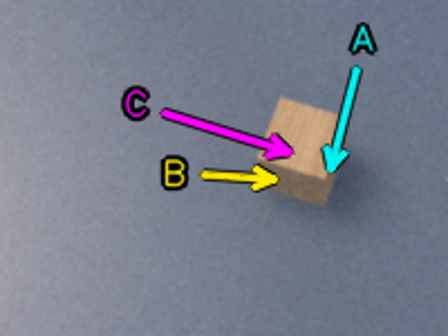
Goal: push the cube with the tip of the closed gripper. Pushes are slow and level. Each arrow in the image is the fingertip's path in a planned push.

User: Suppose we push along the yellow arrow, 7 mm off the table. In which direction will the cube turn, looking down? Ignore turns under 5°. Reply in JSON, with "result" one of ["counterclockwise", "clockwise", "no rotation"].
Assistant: {"result": "counterclockwise"}
